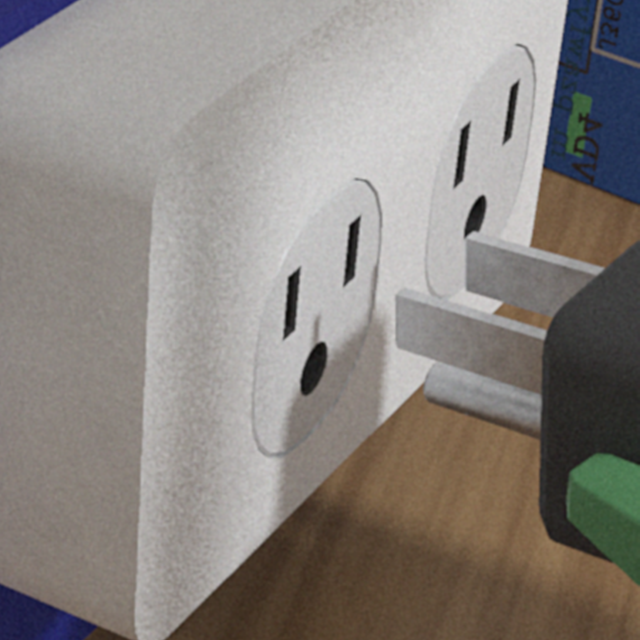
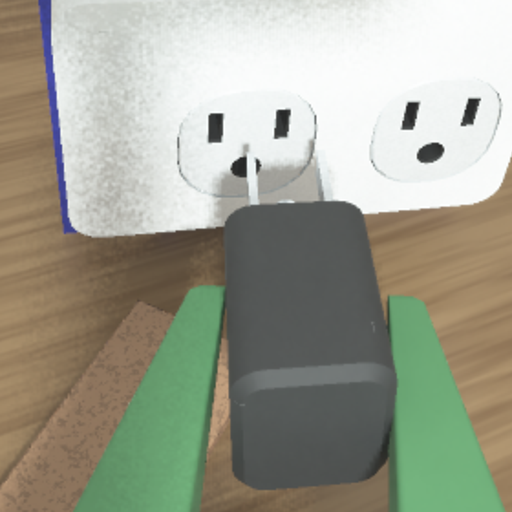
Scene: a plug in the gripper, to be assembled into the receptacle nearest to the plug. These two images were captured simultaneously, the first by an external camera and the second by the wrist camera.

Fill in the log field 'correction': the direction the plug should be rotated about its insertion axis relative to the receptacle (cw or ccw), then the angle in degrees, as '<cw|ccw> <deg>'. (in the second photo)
cw 4
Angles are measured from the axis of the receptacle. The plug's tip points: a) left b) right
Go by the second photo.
b
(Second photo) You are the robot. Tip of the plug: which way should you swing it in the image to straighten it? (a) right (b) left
b
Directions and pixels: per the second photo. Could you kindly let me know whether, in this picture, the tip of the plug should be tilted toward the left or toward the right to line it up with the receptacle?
The tip should be tilted toward the left.
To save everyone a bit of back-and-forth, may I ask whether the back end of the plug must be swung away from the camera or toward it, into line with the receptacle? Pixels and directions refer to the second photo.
Away
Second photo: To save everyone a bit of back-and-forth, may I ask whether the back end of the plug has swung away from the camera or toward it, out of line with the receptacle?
Toward
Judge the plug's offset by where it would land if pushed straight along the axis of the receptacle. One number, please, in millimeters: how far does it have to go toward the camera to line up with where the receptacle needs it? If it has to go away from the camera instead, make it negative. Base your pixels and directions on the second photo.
+1.8 mm
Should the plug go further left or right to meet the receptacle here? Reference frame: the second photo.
left
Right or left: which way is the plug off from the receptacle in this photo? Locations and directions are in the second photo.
It's off to the right.
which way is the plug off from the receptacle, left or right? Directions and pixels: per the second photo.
right
